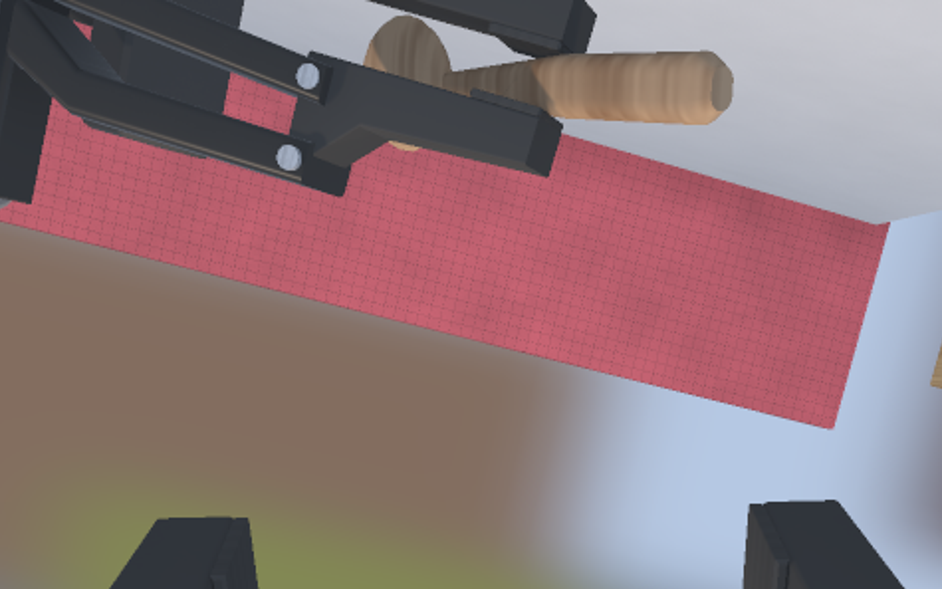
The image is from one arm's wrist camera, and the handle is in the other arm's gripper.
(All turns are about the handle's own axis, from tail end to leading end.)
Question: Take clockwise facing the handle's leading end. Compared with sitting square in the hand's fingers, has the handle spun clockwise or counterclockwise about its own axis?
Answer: counterclockwise
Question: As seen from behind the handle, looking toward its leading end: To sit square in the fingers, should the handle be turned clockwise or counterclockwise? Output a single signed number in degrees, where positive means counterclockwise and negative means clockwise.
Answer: +18.4
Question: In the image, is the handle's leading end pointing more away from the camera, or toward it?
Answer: toward
